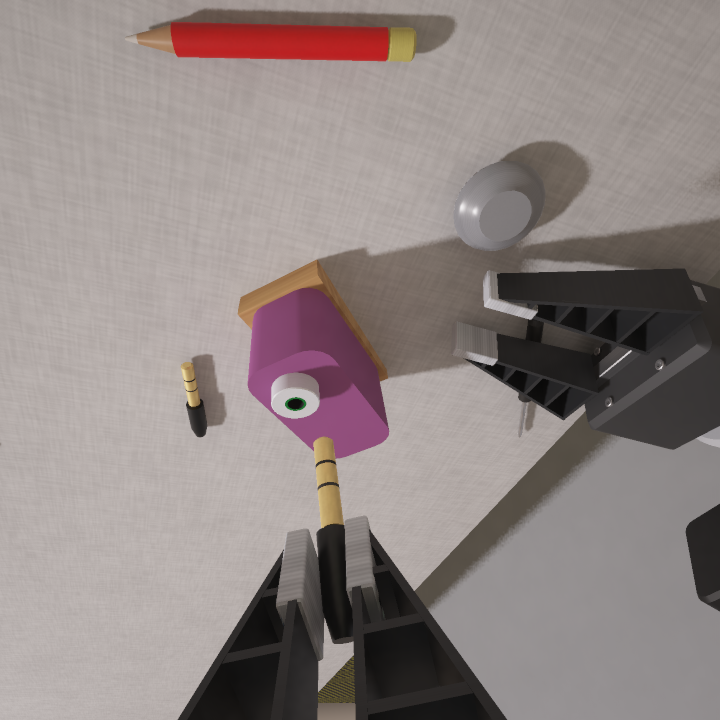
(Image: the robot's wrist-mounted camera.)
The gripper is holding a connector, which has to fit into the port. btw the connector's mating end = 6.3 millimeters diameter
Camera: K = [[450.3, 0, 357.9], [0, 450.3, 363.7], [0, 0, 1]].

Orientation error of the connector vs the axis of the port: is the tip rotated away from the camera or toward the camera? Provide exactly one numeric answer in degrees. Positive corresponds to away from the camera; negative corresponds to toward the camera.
-1
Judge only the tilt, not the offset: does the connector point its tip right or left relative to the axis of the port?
Left
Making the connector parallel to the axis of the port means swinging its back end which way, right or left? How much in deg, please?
Left, 2°
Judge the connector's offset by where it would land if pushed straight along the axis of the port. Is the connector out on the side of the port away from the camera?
No
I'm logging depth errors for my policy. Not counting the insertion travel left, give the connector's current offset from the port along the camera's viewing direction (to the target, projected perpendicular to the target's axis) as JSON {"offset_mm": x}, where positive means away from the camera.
{"offset_mm": -22.5}
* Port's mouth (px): (295, 404)
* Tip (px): (323, 440)
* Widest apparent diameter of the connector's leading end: 14 px
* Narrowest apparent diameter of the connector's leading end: 8 px
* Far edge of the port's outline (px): (296, 409)
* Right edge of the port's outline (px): (303, 403)
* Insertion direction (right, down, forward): [-0.11, -0.71, 0.69]
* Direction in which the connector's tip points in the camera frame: [-0.15, -0.72, 0.67]
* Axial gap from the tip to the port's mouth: 34.3 mm
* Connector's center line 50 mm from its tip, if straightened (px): (334, 611)
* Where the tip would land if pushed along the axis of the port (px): (318, 364)
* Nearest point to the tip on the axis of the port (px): (296, 479)
